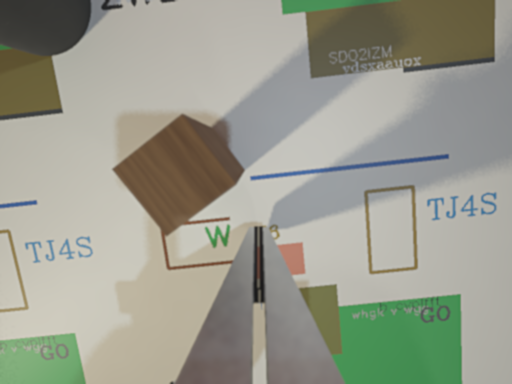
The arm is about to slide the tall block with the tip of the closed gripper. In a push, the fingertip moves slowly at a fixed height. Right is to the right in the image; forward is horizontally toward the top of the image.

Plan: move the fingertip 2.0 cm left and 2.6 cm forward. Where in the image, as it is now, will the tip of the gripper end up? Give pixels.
(218, 183)

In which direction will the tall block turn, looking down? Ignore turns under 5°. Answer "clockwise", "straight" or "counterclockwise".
straight

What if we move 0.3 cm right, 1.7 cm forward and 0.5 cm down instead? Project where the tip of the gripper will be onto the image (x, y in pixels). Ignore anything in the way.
(264, 200)

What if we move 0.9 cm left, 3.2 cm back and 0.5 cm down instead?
(242, 290)
